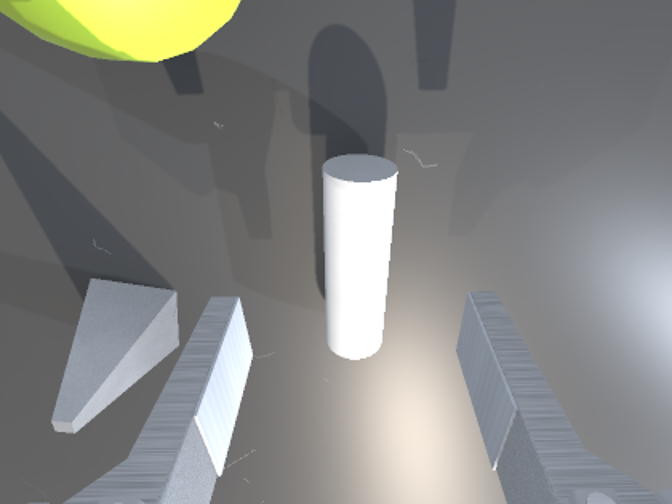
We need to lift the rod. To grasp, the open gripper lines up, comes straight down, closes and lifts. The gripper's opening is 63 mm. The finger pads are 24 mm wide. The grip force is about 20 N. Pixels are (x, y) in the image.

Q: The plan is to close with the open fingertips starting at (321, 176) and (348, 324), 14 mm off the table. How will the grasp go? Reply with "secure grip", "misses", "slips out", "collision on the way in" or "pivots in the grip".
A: collision on the way in
